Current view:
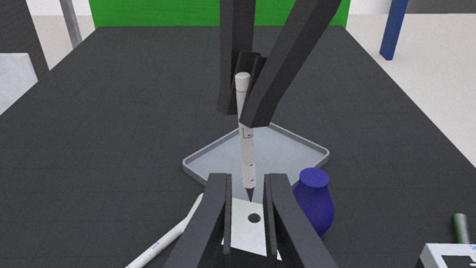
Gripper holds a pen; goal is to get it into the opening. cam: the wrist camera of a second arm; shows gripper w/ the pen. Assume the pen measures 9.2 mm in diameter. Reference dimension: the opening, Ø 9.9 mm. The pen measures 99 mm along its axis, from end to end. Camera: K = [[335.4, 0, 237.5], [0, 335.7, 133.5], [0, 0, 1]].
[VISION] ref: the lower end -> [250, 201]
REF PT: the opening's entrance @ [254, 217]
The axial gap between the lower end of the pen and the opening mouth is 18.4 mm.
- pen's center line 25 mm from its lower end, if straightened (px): [251, 176]
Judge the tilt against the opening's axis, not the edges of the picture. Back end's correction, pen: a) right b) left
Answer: a
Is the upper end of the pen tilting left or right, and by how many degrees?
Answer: Left, 4 degrees
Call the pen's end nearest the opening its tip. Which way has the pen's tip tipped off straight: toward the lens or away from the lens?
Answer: Toward the lens, by 4°.
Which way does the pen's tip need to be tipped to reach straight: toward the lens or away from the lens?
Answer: Away from the lens, by 4°.
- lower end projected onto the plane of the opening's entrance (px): [250, 219]
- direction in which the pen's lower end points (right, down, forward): [0.07, 0.86, 0.50]
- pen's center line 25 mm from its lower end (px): [249, 174]
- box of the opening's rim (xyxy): [248, 213, 260, 222]
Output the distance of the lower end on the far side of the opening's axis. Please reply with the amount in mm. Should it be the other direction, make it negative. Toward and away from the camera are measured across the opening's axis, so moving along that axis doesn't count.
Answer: -1.4
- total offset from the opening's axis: 3.4 mm
